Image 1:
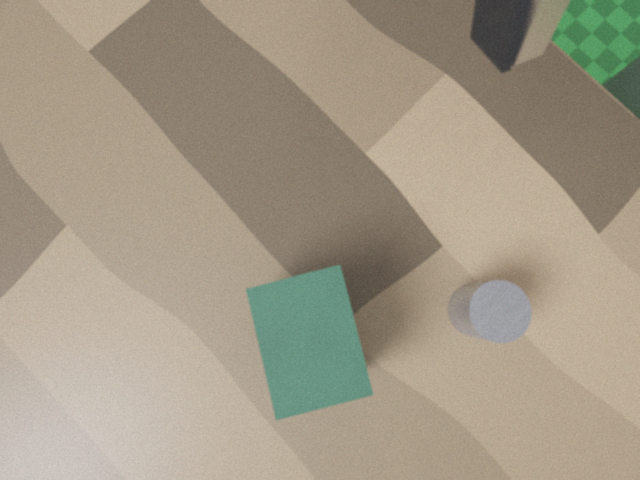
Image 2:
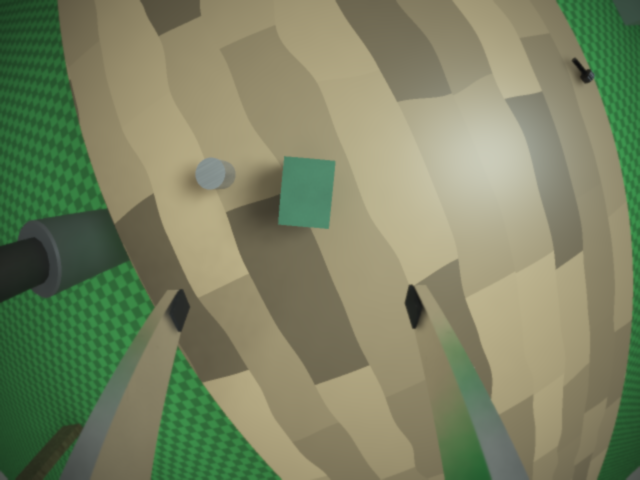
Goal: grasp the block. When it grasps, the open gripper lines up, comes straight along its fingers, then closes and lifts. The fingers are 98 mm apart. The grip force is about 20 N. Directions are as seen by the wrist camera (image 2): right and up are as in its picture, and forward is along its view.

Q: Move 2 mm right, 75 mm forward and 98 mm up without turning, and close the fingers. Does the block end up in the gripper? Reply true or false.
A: false

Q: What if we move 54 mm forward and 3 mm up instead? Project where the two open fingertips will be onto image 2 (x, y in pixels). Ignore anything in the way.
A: [222, 277] and [382, 273]

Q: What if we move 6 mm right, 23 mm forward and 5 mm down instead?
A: [216, 300] and [405, 295]

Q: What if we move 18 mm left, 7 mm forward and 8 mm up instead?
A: [161, 277] and [365, 274]

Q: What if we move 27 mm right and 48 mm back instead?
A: [203, 332] and [522, 313]

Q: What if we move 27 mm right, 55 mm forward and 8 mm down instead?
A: [265, 296] and [422, 290]

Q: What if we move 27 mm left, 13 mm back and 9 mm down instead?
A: [126, 318] and [348, 322]

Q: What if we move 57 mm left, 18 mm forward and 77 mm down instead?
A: [131, 406] and [284, 422]

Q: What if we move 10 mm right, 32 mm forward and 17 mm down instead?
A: [229, 318] and [406, 313]
